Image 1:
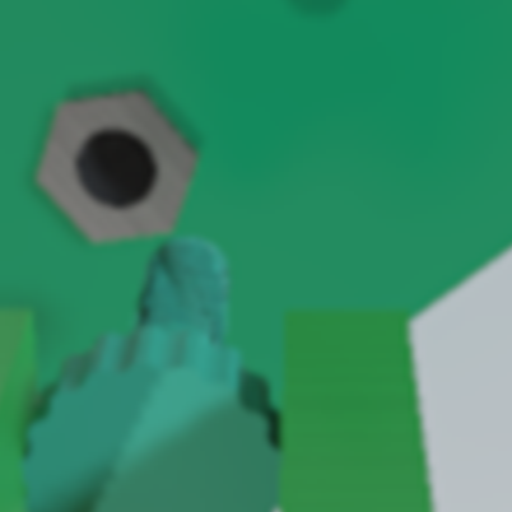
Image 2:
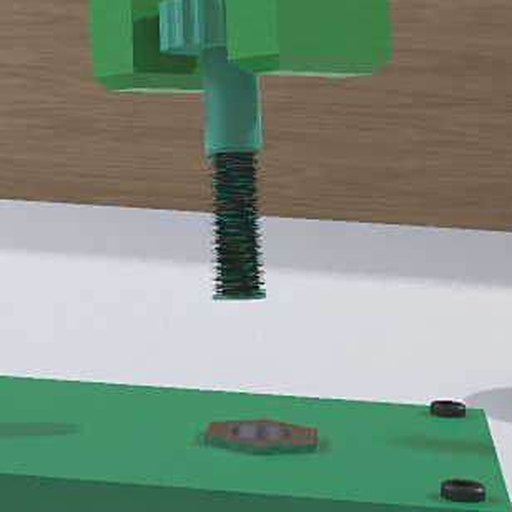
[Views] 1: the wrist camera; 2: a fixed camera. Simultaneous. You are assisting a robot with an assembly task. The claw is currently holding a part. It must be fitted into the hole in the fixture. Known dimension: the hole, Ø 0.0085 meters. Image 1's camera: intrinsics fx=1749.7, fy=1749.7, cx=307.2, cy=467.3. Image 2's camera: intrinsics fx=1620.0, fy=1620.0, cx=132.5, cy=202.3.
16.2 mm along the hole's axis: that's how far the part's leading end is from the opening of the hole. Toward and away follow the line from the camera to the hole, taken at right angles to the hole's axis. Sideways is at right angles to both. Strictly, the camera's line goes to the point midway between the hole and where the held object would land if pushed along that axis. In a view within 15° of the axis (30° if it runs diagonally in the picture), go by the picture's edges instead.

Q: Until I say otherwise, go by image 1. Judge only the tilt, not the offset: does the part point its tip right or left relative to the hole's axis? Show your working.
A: Tip at (187, 275)
30 mm back along its center line: (164, 416)
If it were straight, that would be at (118, 414)
The difference has a component of 39.8 px right
At about 12.97 px/mm, that's 39.8 / 12.97 = 3.1 mm
Its tail end leans asin(3.1 / 30) = 6° that way, so its tip points left
Final answer: left
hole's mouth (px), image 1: (116, 168)
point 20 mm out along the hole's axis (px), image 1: (68, 236)
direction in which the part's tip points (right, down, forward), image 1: [0.00, -0.46, 0.89]
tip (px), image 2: (239, 298)
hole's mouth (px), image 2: (261, 432)
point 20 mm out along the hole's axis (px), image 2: (268, 282)
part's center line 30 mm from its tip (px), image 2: (231, 81)
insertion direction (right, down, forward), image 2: [-0.04, 1.00, 0.09]
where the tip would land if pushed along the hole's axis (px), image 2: (234, 414)
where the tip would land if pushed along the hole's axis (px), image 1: (216, 217)
